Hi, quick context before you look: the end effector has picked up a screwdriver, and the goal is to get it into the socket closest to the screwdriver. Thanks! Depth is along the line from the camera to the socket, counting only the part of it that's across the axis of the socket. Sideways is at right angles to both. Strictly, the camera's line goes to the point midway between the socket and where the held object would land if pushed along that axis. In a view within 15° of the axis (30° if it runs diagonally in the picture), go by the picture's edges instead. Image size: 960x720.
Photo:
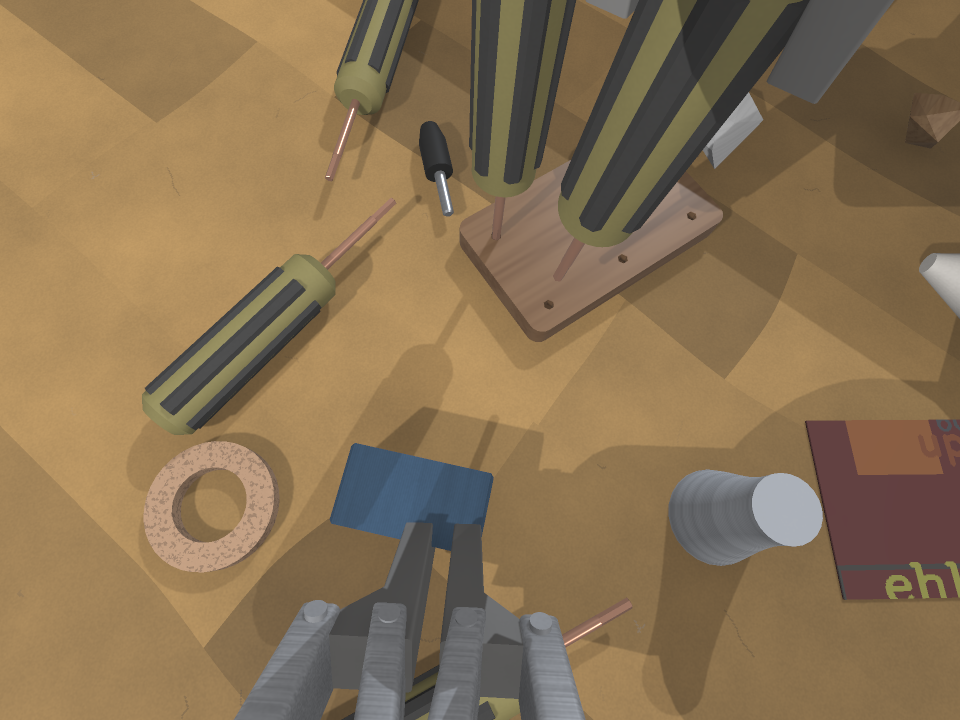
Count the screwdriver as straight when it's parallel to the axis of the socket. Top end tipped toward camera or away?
toward

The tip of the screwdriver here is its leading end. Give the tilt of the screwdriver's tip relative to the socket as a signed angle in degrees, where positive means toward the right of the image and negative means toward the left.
-4.8°

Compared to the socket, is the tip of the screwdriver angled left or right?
Left.

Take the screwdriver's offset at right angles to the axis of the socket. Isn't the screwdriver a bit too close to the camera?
Yes

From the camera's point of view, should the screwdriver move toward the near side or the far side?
Toward the far side.
